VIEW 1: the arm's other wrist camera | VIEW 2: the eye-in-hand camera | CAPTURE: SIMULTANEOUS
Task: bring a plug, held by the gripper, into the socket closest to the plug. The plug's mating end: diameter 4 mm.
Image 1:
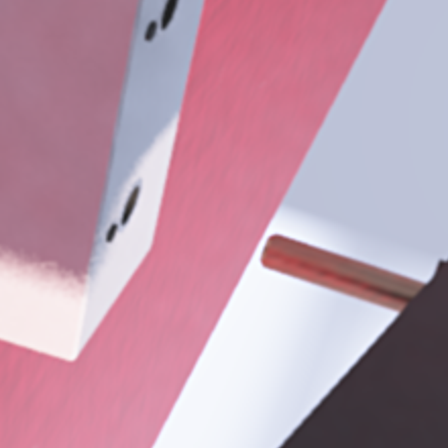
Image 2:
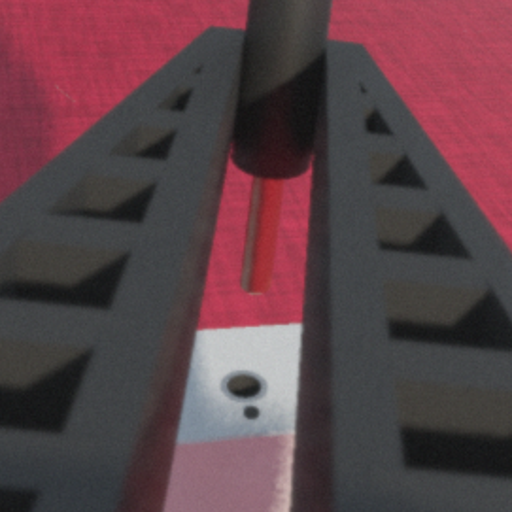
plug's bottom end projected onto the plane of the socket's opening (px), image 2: [242, 386]
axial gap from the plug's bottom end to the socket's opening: 14.6 mm

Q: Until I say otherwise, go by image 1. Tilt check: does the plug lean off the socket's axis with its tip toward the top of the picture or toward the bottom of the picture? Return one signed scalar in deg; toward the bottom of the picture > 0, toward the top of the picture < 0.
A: 0
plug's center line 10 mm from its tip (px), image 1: [353, 278]
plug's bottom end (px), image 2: [254, 288]
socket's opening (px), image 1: [129, 205]
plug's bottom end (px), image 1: [263, 248]
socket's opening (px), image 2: [244, 386]
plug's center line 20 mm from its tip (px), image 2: [272, 144]
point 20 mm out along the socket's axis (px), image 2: [260, 250]
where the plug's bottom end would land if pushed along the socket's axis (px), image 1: [130, 204]

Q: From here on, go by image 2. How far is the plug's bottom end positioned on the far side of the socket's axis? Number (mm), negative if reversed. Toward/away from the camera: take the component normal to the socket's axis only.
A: 0.0

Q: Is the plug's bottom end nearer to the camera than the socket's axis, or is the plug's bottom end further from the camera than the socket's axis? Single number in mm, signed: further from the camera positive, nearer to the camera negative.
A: 0.0
